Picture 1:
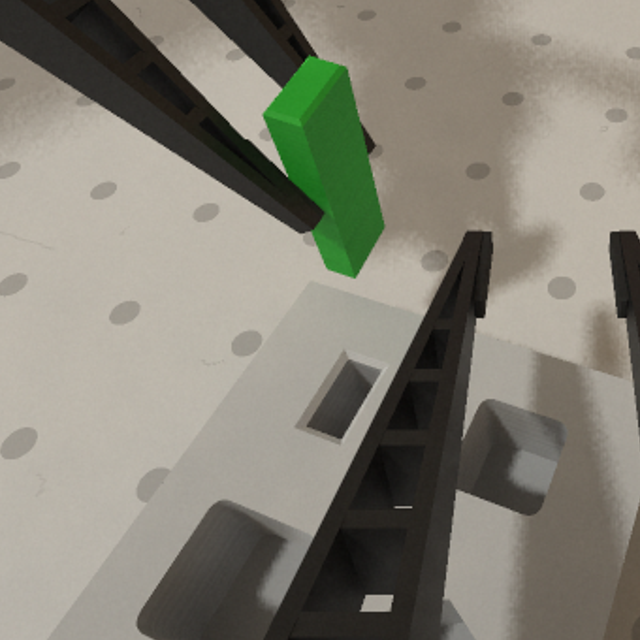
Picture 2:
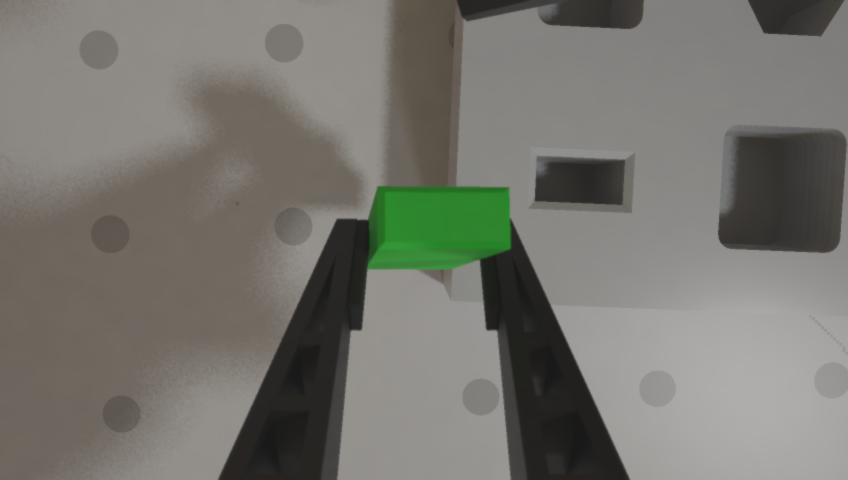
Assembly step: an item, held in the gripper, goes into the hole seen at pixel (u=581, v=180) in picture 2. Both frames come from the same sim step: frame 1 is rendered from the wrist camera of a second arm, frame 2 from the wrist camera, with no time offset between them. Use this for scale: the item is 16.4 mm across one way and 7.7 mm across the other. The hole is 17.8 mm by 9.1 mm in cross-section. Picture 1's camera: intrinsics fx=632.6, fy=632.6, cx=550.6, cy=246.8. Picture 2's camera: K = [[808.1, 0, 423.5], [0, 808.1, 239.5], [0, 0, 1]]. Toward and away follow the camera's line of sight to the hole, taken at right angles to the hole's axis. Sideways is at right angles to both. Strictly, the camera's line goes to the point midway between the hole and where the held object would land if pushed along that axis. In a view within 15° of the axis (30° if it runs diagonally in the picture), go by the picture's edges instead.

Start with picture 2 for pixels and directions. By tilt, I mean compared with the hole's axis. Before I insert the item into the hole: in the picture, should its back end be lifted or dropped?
Dropped
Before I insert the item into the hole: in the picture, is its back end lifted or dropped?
Lifted
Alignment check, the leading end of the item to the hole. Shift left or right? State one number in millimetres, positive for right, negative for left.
34.4
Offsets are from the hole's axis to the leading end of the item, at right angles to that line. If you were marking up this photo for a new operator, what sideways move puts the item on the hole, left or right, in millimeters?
Right, 34.4 mm
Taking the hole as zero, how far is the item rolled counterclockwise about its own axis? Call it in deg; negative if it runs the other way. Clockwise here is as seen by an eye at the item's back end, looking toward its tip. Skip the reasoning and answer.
3
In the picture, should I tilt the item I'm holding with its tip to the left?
No
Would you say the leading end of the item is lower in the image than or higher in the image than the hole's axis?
Lower
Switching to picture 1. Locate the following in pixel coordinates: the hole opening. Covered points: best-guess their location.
(343, 394)
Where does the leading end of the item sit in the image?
(357, 249)
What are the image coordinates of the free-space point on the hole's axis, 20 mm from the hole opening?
(316, 350)
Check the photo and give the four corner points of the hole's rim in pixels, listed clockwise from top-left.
(346, 355), (380, 367), (339, 437), (303, 423)
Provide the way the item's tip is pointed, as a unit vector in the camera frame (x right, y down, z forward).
[-0.09, 0.53, 0.84]
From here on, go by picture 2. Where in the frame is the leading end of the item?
(408, 249)
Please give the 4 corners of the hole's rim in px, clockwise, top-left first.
(538, 155), (627, 159), (624, 205), (535, 201)
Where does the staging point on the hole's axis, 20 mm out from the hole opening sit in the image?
(607, 177)
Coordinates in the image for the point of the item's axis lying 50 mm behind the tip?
(439, 221)
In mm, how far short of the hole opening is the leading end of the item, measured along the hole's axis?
6.4 mm
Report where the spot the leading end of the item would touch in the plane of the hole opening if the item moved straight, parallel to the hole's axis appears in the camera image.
(407, 247)
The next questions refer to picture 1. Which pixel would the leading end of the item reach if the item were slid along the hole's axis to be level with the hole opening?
(363, 264)
